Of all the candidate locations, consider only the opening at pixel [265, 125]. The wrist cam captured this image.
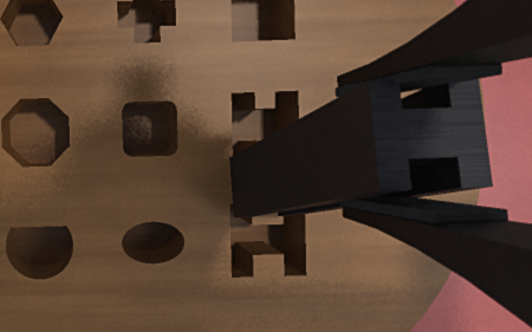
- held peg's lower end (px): (261,186)
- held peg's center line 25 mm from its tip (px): (288,177)
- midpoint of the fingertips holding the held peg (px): (363,145)
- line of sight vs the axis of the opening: 15°
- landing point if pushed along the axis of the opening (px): (258,185)

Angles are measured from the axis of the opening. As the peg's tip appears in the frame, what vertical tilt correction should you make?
Tip tilted up

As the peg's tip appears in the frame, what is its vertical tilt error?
Tip tilted down

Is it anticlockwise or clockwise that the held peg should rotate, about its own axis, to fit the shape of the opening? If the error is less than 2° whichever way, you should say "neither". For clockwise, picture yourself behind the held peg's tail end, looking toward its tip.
neither
